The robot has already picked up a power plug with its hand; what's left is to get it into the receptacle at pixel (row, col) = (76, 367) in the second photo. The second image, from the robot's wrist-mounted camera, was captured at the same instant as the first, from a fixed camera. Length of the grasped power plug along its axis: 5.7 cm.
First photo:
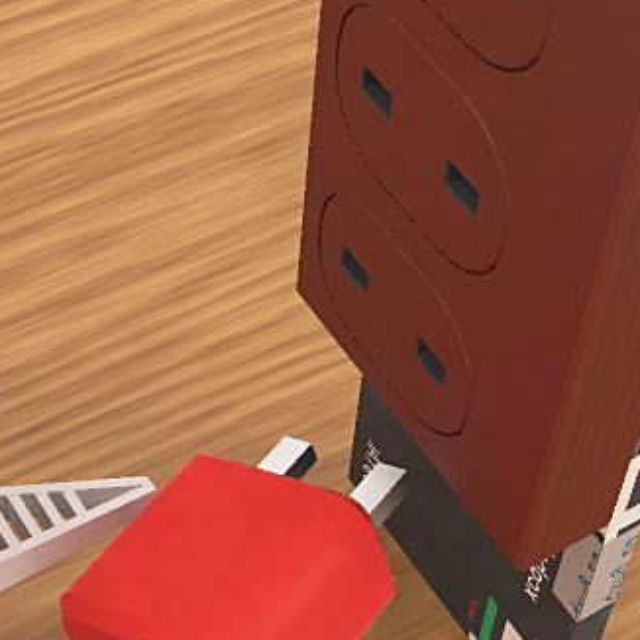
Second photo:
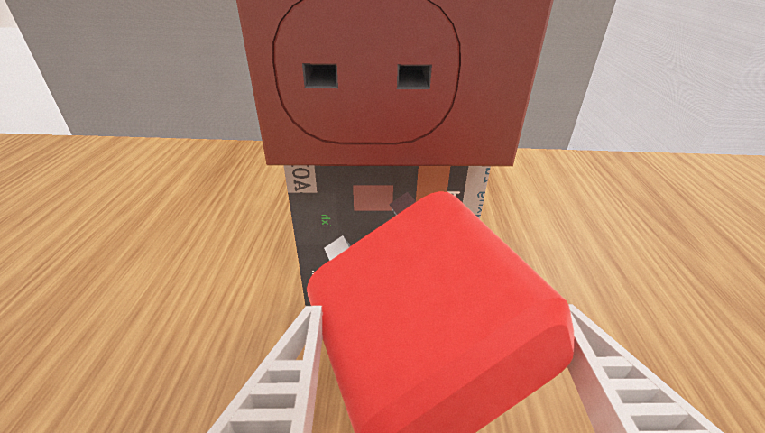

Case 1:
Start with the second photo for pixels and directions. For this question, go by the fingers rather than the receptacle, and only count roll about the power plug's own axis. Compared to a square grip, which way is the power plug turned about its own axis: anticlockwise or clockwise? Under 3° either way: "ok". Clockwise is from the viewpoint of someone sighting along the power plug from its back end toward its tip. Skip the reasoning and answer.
anticlockwise

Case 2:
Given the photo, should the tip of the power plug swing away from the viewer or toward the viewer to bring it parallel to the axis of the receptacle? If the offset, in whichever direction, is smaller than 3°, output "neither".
neither

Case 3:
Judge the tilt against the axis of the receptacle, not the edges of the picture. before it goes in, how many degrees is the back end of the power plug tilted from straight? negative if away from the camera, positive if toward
+2°

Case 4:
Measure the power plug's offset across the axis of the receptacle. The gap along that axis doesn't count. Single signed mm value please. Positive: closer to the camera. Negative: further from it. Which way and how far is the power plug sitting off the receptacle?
-39.6

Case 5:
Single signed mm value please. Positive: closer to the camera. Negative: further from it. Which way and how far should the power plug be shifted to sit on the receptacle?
39.6

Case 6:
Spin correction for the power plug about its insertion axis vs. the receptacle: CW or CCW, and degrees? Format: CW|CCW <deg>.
CW 27
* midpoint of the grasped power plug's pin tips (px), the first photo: [349, 459]
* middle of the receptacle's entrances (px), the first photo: [391, 315]
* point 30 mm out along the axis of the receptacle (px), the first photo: [236, 391]
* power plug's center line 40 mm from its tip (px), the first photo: [213, 612]
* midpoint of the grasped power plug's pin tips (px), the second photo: [368, 223]
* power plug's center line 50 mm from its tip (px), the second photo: [462, 369]
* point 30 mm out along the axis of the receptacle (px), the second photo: [365, 128]
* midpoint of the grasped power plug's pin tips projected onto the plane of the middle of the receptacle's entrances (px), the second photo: [368, 213]
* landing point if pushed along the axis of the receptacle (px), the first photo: [371, 447]

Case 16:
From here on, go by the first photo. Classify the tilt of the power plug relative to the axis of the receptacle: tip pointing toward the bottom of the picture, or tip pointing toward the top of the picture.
up

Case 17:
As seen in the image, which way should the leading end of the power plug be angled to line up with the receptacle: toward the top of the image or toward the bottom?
bottom

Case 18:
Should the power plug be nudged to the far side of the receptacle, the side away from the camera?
No
